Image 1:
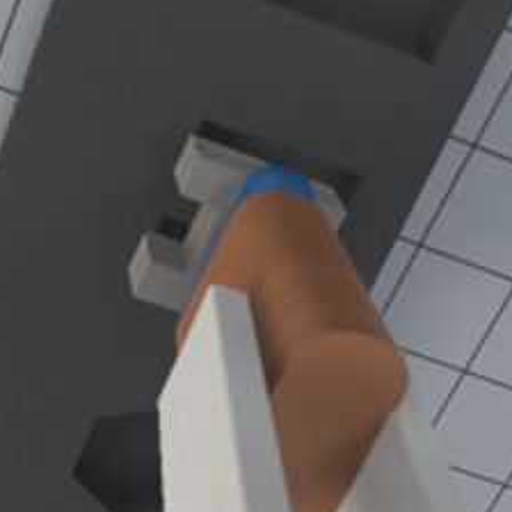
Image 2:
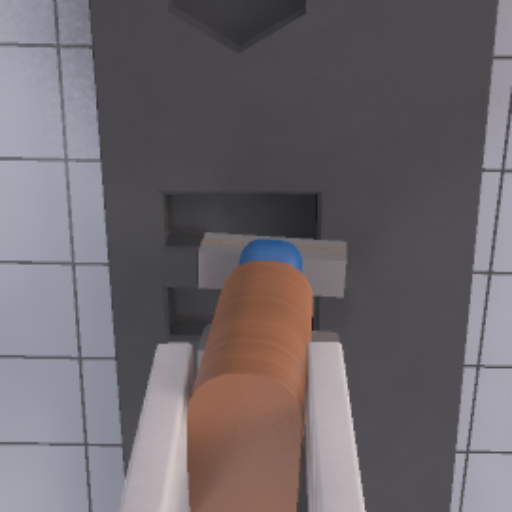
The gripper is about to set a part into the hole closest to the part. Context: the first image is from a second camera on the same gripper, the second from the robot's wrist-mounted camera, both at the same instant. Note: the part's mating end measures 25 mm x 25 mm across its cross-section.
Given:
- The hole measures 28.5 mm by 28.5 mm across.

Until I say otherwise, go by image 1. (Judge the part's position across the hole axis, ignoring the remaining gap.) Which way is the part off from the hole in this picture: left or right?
left

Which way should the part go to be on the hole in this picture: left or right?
right

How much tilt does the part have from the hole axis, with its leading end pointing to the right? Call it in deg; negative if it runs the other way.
-3

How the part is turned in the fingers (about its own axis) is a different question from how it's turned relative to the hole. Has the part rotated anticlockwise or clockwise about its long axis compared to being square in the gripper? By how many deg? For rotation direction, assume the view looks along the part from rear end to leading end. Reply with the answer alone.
clockwise, 3 deg

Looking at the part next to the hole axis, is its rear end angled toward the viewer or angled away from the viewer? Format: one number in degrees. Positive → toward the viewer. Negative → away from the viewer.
-2

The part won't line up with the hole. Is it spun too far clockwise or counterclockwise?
It's spun 2° too far clockwise.

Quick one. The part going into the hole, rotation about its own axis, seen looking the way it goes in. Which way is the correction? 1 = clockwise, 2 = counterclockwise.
2

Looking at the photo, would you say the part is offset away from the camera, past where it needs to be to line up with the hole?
No

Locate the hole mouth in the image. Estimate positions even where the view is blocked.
[251, 223]

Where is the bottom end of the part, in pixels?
[228, 225]

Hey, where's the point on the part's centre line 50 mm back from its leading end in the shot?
[289, 390]

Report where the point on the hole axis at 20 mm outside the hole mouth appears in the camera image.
[265, 273]

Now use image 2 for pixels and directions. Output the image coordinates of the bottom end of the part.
[273, 299]

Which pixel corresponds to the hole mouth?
[241, 269]

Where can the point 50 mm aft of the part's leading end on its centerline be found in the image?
[250, 434]

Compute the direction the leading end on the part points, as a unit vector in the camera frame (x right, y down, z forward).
[0.06, -0.48, 0.88]

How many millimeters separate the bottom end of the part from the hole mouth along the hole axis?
10.3 mm

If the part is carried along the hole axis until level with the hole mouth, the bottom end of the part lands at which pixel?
[273, 279]

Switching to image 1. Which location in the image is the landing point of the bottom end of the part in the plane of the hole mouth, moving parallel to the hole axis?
[223, 201]
